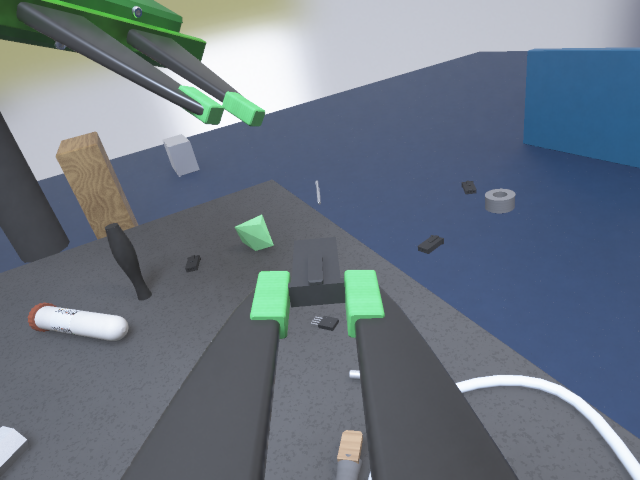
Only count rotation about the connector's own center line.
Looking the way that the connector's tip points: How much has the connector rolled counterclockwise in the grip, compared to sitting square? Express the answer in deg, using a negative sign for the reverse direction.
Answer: 4.3
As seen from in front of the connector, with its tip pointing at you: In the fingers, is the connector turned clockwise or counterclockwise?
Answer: clockwise
